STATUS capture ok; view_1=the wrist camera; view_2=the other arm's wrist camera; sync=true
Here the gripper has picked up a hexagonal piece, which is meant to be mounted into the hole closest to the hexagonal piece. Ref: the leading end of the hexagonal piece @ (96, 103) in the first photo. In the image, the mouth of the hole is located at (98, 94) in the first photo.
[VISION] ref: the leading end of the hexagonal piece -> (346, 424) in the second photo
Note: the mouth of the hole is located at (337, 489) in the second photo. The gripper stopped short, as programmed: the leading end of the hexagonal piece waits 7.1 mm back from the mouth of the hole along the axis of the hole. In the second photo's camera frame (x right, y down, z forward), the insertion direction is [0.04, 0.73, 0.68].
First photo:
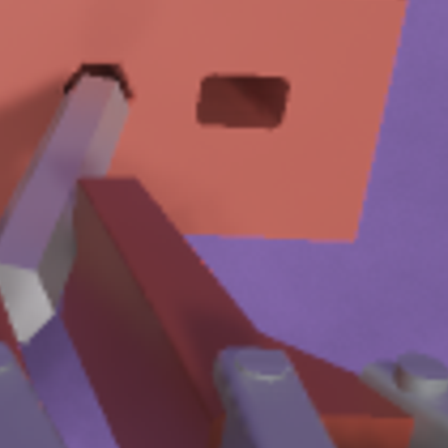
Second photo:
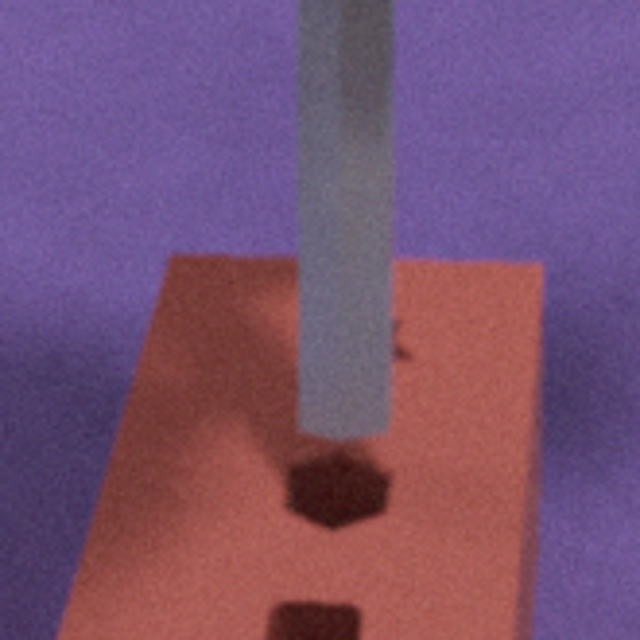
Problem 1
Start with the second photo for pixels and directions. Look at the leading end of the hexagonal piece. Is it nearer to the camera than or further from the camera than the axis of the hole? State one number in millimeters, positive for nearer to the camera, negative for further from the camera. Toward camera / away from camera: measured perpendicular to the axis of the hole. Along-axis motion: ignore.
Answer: -2.1

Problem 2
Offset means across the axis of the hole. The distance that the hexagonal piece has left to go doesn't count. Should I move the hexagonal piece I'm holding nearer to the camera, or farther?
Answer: I should move it nearer.

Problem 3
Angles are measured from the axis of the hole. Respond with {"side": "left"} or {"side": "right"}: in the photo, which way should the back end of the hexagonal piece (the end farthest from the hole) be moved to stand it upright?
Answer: {"side": "left"}

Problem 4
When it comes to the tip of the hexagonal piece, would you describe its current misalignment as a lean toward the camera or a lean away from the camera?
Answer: Toward

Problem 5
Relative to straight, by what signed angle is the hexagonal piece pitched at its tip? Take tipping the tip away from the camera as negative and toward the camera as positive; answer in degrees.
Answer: +23°

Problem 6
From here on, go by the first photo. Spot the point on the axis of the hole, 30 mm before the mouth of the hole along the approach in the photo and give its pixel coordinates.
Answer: (150, 167)

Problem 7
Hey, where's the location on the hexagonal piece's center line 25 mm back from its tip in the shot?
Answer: (72, 158)

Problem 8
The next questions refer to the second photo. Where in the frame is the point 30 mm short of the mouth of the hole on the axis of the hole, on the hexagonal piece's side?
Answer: (322, 259)

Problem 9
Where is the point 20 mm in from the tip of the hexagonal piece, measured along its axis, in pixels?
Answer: (346, 238)

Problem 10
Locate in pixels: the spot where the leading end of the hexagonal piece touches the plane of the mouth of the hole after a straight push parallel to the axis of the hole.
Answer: (349, 475)

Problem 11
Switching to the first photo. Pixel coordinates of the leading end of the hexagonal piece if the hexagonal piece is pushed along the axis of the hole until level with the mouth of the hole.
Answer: (85, 88)

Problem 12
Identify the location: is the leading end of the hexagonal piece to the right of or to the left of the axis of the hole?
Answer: left

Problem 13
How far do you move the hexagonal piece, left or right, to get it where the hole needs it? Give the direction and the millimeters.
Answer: 2.2 mm right

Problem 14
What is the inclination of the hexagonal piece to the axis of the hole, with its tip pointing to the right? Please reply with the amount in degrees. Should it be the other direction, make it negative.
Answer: 23

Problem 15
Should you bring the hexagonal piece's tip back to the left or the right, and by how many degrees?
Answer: The left, 23°
